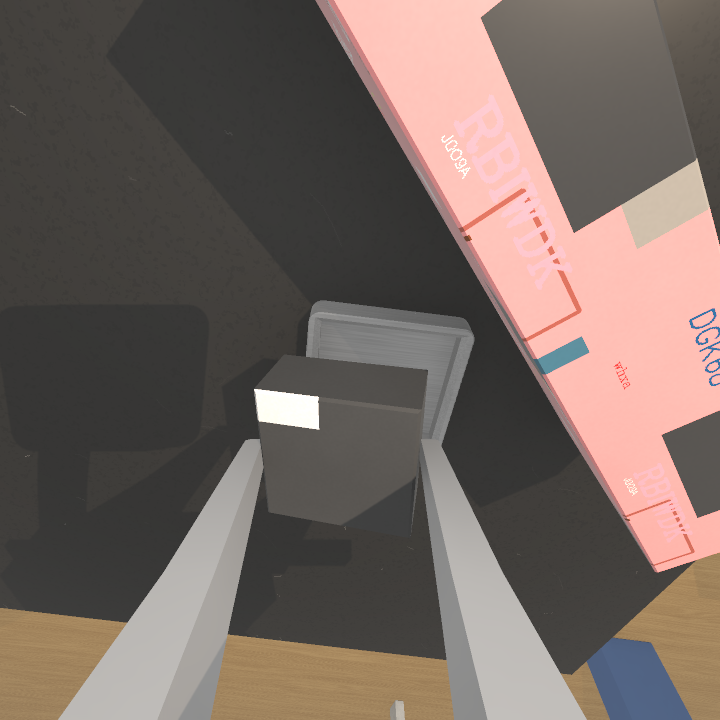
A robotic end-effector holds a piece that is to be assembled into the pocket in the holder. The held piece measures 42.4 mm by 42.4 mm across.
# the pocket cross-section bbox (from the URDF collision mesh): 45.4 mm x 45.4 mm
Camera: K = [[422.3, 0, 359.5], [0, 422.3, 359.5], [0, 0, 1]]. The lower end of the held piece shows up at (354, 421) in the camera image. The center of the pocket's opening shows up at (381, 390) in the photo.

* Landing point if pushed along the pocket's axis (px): (354, 390)

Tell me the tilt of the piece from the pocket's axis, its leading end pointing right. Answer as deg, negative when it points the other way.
12.1

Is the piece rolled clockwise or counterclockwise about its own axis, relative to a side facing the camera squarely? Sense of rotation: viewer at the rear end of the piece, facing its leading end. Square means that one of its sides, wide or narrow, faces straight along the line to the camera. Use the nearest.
Counterclockwise
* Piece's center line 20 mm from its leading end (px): (337, 463)
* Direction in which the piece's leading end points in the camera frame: [0.21, -0.43, 0.88]
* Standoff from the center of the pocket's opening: 16.4 mm

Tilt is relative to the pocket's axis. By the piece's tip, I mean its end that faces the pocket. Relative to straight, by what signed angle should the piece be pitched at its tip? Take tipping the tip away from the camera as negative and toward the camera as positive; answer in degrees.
+5.8°

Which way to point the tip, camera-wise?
Toward the camera.
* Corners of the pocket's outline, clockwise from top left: (320, 323), (462, 340), (431, 445), (310, 433)

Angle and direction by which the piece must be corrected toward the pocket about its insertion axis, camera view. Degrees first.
7.6° clockwise

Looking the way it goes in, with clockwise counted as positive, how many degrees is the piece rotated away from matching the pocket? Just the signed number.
-7.6
